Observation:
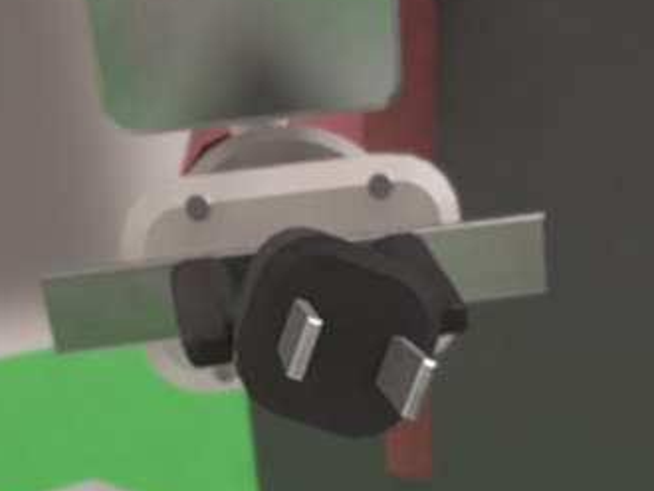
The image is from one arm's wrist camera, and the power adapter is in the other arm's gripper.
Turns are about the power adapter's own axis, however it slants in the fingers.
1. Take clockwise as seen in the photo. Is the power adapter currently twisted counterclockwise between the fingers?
no

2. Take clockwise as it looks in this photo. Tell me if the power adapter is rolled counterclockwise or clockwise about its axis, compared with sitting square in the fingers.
clockwise

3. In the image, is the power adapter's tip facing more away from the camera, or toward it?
toward

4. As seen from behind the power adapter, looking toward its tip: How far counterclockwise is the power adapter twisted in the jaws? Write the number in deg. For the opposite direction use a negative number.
27
